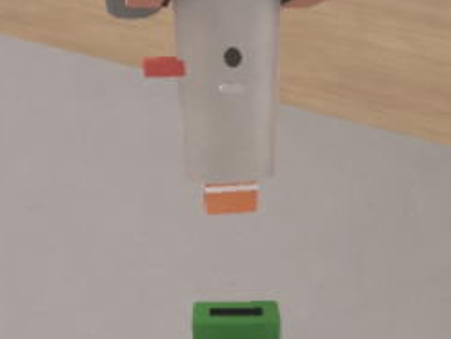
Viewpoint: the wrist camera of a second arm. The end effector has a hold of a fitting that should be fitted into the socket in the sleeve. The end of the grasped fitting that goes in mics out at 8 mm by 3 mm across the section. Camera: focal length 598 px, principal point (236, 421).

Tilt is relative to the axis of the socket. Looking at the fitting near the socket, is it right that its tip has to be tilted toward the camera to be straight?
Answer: Yes
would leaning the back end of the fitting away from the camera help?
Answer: yes
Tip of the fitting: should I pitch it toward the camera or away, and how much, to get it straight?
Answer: Toward, 6°
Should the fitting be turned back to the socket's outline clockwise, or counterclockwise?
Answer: clockwise
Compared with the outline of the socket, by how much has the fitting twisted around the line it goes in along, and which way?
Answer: Anticlockwise, 8°.
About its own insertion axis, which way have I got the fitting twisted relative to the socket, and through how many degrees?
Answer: Counterclockwise, through 8 degrees.
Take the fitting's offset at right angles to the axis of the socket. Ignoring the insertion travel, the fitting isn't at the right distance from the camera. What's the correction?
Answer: Bring it closer to the camera.
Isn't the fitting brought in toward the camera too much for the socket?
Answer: No
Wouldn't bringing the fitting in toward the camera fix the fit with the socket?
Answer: Yes
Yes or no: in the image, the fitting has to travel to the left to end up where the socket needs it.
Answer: No
